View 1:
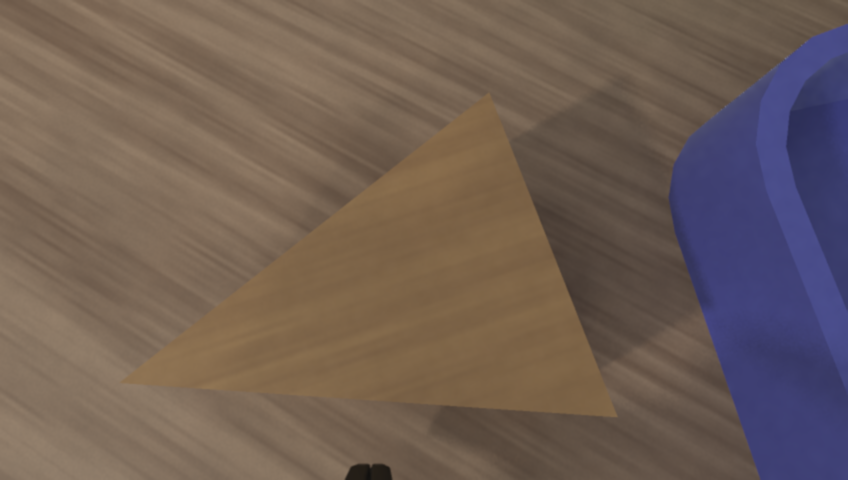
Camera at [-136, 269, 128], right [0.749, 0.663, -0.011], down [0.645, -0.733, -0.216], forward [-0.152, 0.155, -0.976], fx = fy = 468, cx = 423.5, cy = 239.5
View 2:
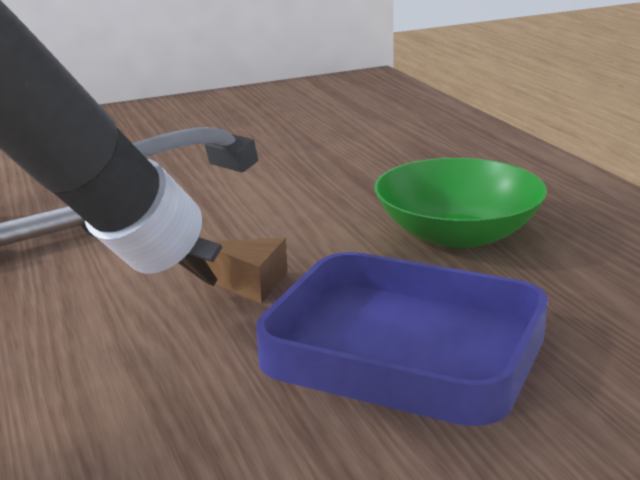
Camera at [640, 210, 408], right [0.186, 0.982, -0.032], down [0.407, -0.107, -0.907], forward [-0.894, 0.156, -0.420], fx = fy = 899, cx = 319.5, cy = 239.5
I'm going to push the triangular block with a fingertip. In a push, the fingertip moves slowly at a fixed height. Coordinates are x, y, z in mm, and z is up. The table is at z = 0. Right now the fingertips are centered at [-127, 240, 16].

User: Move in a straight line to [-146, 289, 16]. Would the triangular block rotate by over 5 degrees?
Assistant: Yes.

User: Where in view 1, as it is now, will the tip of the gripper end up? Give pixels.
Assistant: [452, 251]

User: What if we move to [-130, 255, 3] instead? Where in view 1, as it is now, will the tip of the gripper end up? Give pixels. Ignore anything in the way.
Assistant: [409, 401]
